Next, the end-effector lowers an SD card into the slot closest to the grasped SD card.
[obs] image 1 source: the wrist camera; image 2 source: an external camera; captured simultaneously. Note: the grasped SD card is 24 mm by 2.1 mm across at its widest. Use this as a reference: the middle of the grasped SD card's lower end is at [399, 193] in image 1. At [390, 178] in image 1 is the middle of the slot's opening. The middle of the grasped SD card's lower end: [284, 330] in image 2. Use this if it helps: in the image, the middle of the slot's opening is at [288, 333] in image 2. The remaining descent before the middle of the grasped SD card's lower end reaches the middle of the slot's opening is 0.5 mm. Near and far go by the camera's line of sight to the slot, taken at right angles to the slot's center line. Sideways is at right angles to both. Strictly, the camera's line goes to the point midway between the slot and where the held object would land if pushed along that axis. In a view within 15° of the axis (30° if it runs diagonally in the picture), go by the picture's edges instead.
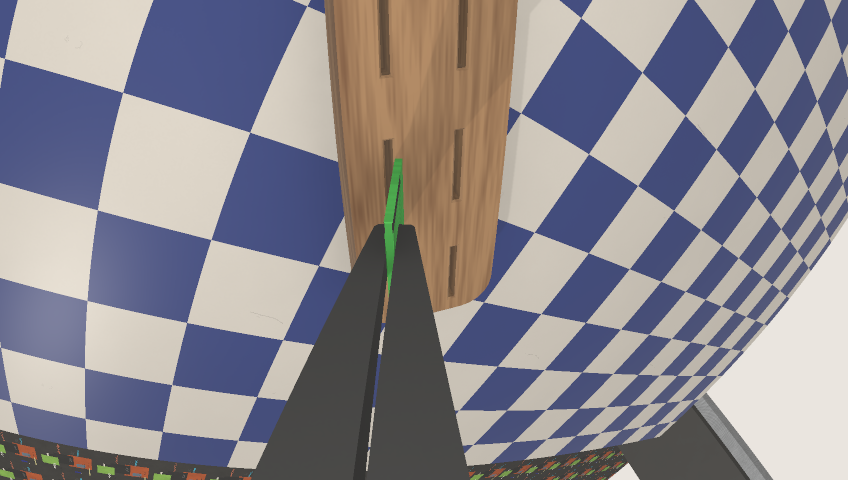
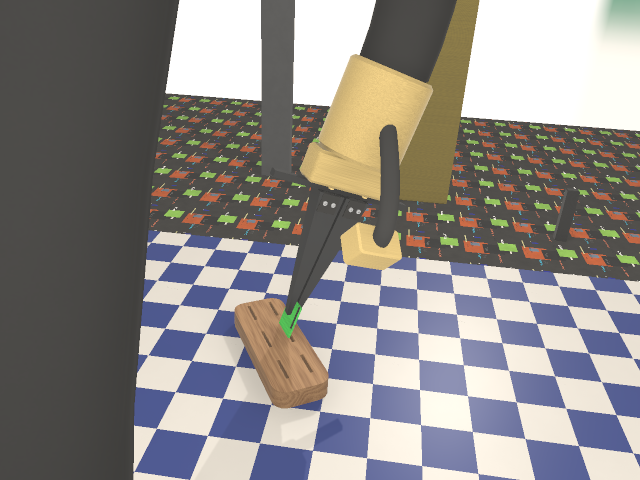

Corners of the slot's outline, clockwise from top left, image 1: [384, 141], [393, 140], [395, 211], [388, 213]
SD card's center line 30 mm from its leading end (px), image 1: [391, 257]
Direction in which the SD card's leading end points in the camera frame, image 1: [0.02, -0.61, 0.79]
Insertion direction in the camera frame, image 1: [-0.33, -0.58, 0.74]
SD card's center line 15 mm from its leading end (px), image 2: [289, 316]
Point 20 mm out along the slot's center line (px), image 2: [289, 315]
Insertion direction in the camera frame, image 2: [-0.04, 0.88, 0.47]
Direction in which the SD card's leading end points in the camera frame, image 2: [-0.37, 0.88, 0.31]
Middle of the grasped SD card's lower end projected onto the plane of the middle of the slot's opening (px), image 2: [284, 330]
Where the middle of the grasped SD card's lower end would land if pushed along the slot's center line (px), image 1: [399, 192]
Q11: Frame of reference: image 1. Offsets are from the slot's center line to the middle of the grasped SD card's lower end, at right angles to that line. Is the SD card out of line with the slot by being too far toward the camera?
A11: No
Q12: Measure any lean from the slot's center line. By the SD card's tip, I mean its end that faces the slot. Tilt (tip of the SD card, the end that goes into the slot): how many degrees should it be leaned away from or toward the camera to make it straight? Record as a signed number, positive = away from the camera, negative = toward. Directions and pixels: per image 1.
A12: -8.8°
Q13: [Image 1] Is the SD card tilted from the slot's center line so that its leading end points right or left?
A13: Right
